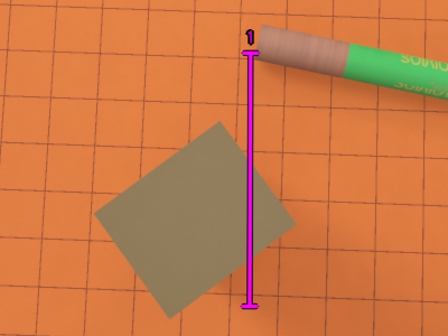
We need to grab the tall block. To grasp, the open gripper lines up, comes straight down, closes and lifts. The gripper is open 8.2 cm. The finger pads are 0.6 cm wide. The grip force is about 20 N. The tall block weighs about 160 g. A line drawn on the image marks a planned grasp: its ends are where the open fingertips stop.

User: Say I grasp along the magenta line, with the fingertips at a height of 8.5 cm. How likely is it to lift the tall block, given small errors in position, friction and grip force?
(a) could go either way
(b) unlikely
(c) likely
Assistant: b
